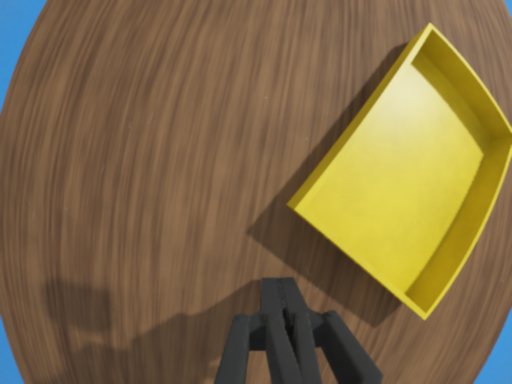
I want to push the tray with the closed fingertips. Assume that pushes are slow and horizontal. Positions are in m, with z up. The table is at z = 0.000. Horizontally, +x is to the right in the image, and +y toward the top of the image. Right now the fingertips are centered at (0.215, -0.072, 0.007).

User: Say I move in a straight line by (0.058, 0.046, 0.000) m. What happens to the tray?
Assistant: It slides along with almost no turn.
